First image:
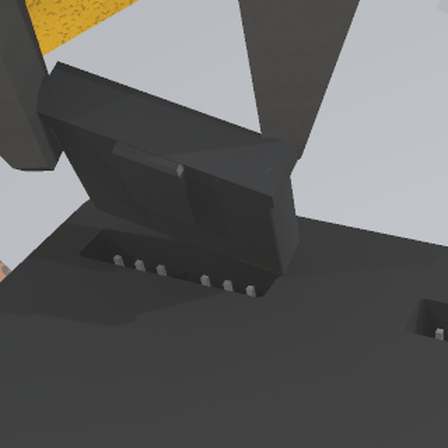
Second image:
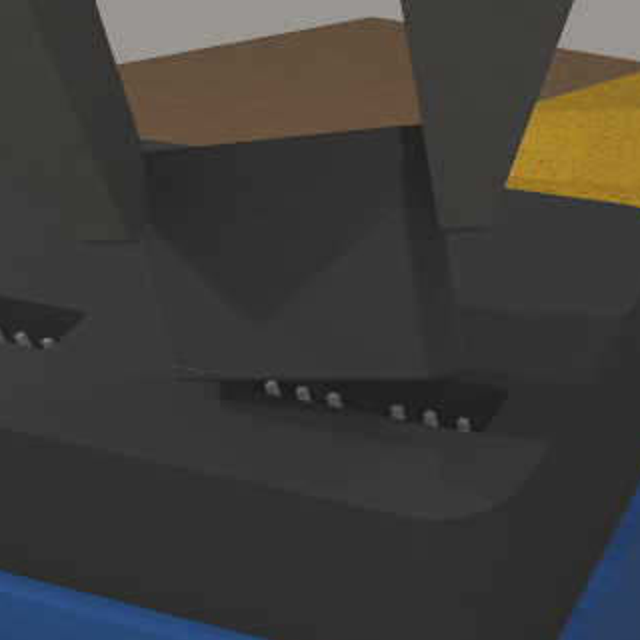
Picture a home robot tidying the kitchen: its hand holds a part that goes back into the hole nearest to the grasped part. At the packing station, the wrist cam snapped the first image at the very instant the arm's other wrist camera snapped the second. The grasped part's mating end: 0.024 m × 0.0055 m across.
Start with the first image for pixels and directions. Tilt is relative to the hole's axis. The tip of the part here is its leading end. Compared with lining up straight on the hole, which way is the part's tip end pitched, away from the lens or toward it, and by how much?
Away from the lens, 24°
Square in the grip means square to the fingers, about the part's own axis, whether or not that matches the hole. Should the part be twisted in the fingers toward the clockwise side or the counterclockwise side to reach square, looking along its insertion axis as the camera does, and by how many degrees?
the counterclockwise side, 23 degrees
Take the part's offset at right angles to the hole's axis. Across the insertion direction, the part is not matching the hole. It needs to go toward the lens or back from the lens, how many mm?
Toward the lens, 2.0 mm.
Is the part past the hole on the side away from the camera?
Yes
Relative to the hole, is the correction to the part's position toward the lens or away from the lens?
Toward the lens
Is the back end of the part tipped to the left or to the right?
left
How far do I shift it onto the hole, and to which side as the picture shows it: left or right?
3.0 mm to the left
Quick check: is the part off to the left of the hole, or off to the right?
It's off to the right.
